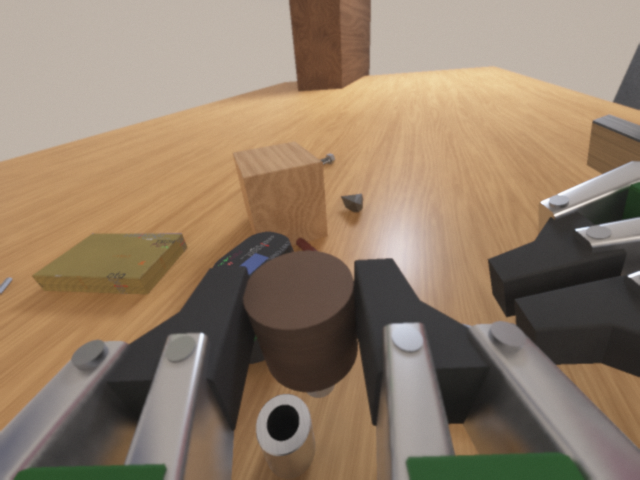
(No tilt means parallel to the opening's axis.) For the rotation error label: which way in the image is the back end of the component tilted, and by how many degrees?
Left, 3°
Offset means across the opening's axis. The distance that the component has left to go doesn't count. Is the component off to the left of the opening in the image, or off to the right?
It's off to the right.
